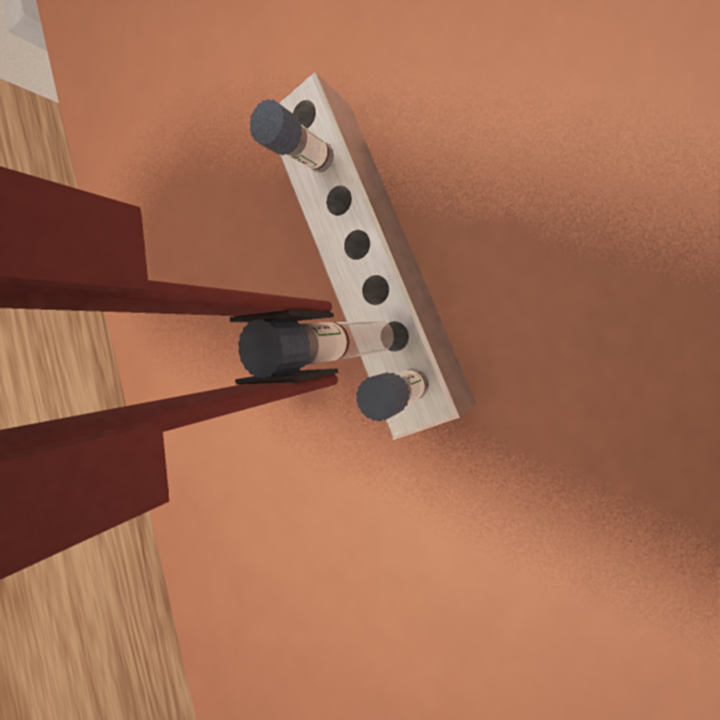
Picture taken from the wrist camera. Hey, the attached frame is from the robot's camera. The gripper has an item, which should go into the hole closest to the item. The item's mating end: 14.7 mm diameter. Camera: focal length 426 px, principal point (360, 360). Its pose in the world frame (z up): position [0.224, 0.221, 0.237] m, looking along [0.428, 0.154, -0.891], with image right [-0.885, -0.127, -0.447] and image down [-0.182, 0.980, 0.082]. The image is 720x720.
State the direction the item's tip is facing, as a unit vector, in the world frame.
[-0.06, -0.03, -1.00]
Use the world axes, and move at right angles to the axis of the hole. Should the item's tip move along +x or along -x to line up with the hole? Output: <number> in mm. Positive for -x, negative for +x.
1.3
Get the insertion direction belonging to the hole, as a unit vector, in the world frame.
[0.00, 0.00, -1.00]
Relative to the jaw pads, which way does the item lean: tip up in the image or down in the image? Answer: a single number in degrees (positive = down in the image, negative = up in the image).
-1
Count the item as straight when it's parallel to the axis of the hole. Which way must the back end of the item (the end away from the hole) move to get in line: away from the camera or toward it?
Toward it
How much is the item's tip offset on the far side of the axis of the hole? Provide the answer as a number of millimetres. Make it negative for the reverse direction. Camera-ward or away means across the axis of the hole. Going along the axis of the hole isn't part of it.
1.2
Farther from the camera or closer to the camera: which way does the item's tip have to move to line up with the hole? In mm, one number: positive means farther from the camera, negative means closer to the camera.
-1.2
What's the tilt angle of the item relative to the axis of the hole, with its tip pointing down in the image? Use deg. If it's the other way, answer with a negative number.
-1
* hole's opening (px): (394, 336)
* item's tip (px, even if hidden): (380, 336)
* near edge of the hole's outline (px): (408, 335)
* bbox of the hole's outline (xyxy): [380, 321, 408, 351]
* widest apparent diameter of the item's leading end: 28 px
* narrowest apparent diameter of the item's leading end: 25 px
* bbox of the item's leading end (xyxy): [368, 322, 393, 350]
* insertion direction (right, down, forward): [0.45, -0.08, 0.89]
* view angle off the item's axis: 28°
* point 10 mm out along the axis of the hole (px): (386, 337)
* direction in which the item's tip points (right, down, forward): [0.51, -0.10, 0.86]
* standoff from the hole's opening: 14.3 mm
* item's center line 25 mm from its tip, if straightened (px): (356, 338)
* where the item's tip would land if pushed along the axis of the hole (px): (392, 335)
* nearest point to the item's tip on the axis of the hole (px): (382, 337)
